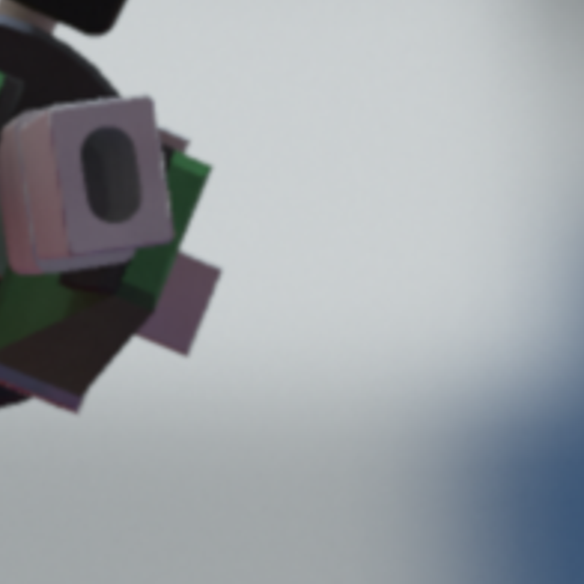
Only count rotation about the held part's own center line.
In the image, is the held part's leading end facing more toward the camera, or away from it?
toward
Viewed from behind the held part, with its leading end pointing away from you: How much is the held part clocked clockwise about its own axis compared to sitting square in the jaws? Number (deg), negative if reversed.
31
